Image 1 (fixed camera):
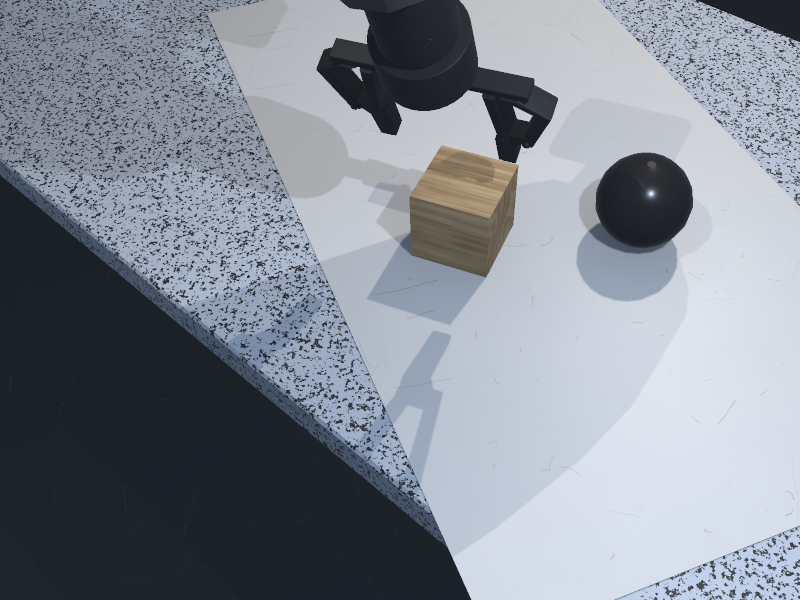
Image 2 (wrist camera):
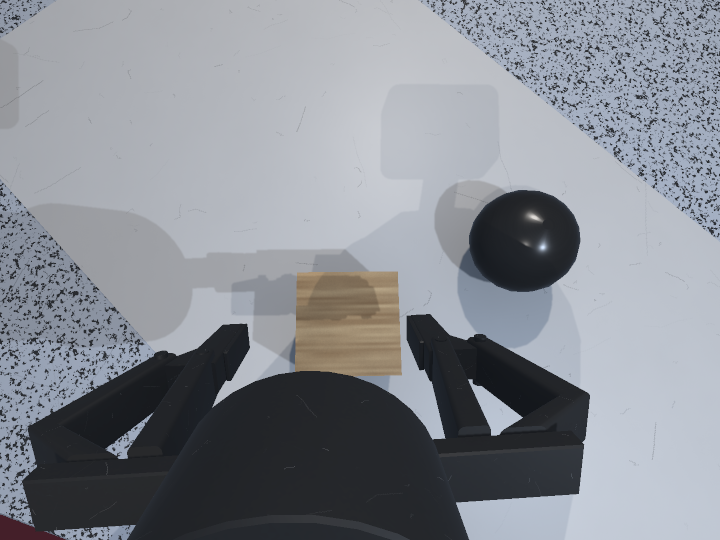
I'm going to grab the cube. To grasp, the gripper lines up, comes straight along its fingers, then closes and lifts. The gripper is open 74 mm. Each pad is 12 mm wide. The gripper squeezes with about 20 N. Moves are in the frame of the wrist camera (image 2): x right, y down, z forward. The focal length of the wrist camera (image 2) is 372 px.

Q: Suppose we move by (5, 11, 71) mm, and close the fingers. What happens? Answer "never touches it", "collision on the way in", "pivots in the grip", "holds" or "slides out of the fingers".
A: holds

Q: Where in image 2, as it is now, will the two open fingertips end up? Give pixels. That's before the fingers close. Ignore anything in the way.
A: (289, 333) and (401, 327)
